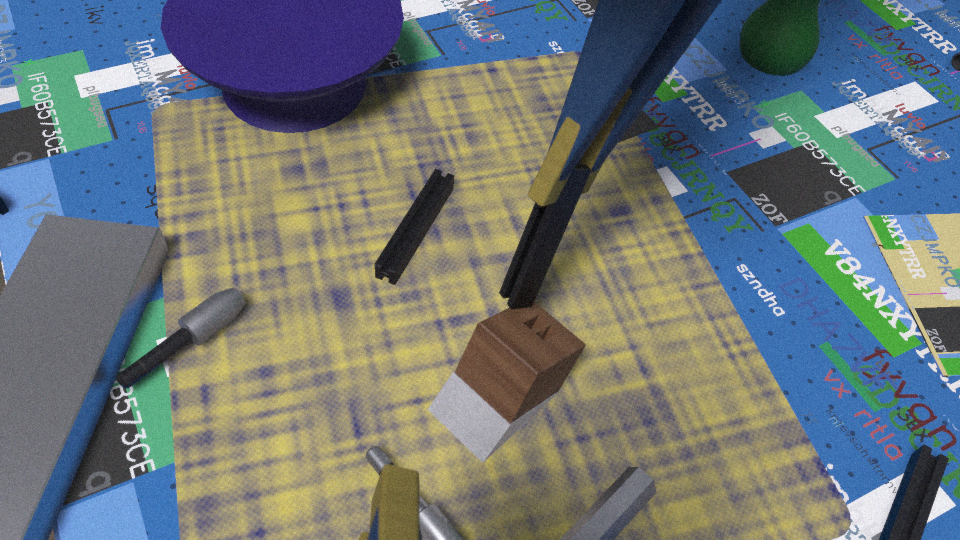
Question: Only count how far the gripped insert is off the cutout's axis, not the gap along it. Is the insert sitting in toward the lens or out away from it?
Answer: out

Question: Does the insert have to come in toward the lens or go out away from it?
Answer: in

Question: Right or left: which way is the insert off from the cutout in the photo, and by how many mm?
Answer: Left, 13.2 mm

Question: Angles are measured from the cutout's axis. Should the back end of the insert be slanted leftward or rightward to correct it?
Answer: It should be slanted rightward.

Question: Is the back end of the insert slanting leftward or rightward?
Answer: It slants leftward.

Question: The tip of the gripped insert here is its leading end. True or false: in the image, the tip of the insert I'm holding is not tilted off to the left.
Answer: True

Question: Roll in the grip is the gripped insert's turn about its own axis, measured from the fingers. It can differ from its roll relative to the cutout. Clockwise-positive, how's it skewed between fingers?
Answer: +21°

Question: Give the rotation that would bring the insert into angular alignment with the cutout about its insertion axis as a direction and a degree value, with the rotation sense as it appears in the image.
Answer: anticlockwise 21 deg

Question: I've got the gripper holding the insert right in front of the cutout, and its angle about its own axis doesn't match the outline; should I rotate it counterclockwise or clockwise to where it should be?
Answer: Rotate it 21° counterclockwise.

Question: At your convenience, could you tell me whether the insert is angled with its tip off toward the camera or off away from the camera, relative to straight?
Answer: Away

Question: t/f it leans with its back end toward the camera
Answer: true

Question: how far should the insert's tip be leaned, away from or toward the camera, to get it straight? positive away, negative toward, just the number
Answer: -2°
